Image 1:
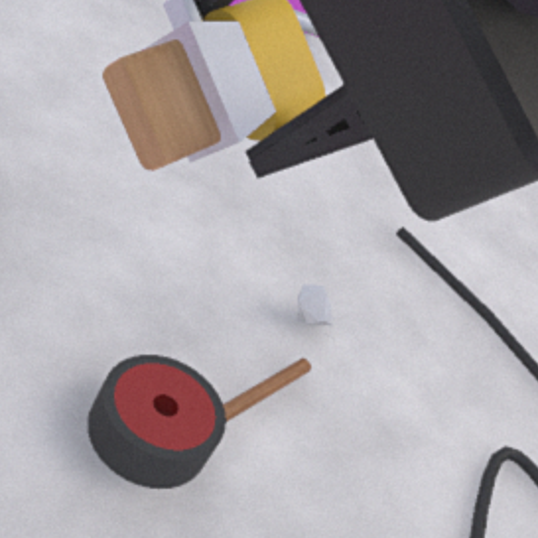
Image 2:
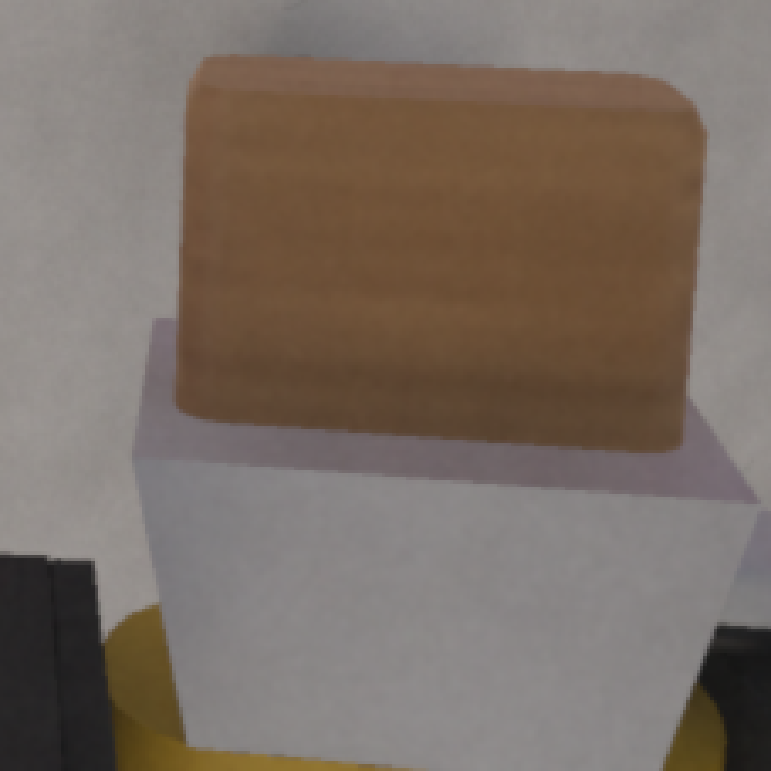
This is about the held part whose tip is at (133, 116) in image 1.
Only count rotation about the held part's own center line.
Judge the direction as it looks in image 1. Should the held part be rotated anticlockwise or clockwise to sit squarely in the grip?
Anticlockwise
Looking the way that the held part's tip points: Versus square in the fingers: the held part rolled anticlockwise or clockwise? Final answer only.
Anticlockwise
